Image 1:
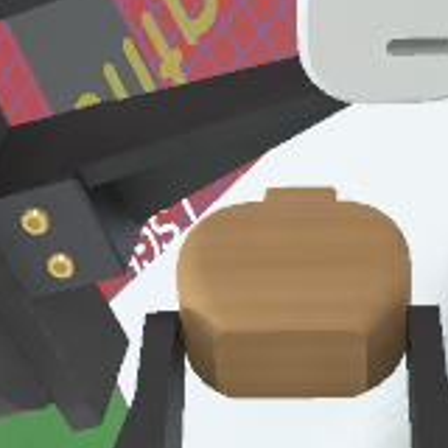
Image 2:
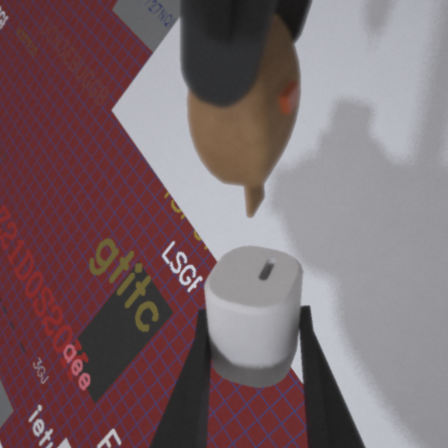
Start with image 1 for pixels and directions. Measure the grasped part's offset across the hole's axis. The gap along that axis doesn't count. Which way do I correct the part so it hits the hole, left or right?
right
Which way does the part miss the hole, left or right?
left
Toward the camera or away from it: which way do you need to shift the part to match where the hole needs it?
Toward
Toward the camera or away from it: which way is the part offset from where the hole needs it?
Away
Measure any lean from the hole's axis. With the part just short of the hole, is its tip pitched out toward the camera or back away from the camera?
Back away from the camera
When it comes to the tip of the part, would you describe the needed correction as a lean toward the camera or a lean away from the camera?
Toward
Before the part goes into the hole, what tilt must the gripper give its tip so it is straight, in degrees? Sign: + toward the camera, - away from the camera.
+3°
